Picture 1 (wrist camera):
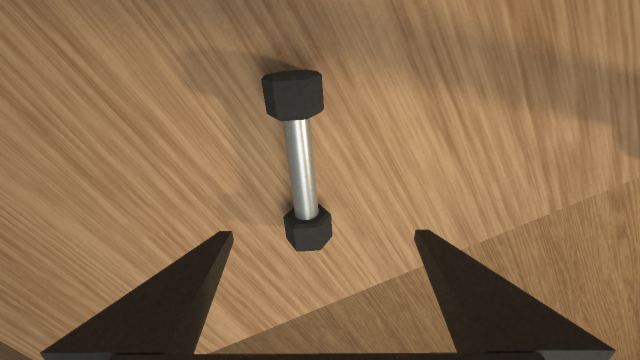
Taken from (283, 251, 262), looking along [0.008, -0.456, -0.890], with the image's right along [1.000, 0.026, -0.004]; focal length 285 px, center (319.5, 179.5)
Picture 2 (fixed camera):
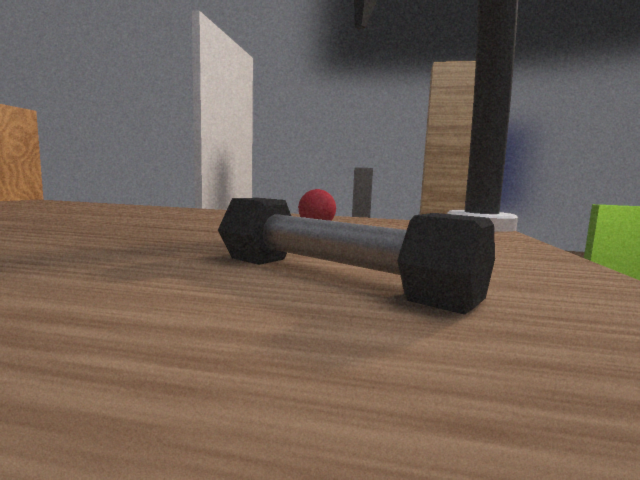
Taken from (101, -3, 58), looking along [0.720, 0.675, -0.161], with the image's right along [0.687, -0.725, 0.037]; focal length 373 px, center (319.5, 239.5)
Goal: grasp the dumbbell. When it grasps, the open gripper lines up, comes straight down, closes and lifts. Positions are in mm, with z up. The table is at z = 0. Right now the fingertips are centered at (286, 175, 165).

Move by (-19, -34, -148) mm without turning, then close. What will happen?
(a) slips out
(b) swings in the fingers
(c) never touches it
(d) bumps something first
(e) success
e

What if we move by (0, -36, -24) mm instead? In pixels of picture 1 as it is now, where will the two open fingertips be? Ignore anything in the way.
(252, 259) and (390, 258)

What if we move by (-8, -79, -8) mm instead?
(238, 336) and (371, 335)

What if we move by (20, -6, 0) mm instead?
(280, 248) and (457, 246)
